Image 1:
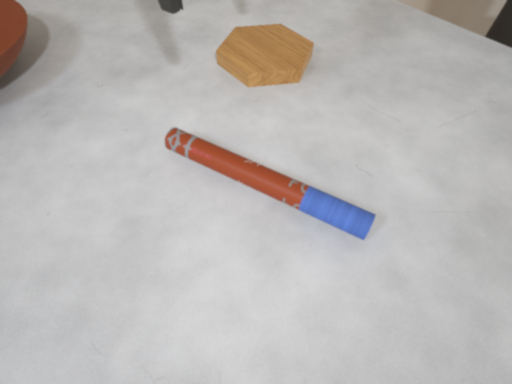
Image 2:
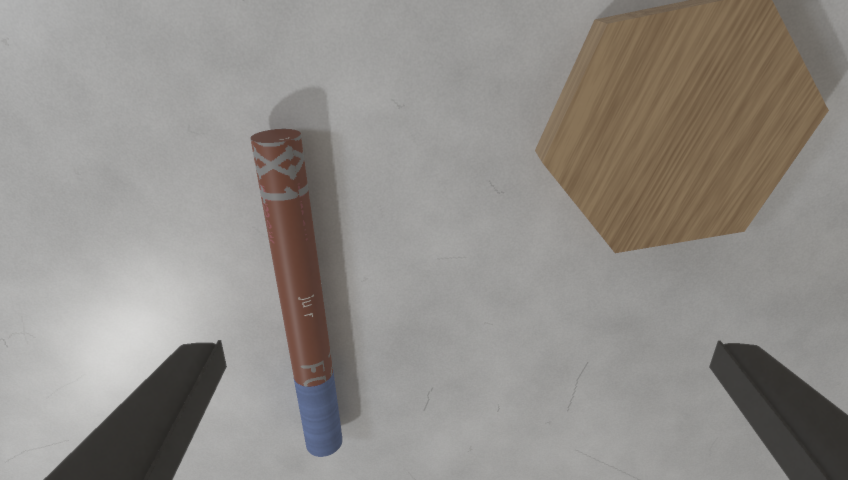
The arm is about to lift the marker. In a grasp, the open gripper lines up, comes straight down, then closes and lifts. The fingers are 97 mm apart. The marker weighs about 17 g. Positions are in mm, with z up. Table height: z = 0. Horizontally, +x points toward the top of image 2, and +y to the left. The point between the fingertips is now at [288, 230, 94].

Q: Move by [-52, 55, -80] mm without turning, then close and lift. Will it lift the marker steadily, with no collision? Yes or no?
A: No
